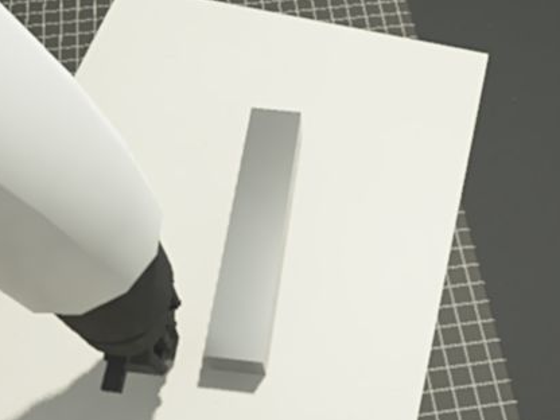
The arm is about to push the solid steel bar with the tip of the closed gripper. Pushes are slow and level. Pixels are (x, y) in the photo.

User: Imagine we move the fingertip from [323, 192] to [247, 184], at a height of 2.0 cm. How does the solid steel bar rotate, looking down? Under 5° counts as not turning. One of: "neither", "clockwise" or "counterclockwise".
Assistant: counterclockwise
